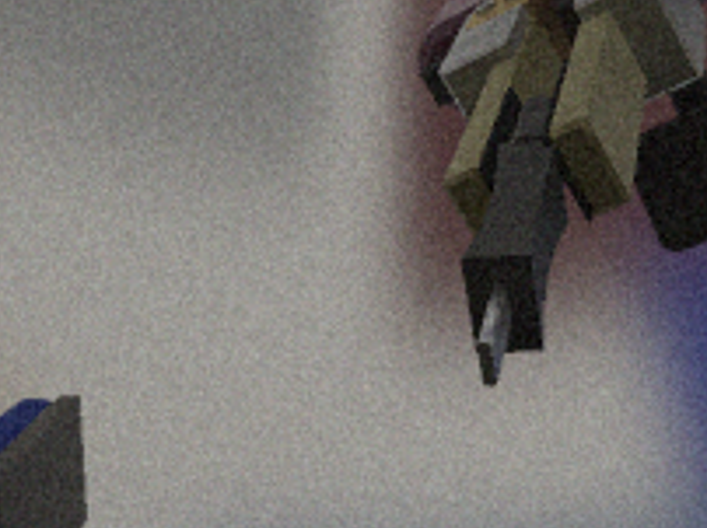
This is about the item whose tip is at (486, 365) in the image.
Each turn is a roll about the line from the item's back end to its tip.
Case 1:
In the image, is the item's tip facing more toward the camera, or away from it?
Toward
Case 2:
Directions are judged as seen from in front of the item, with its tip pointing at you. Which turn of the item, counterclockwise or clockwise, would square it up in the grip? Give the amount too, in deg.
22° counterclockwise
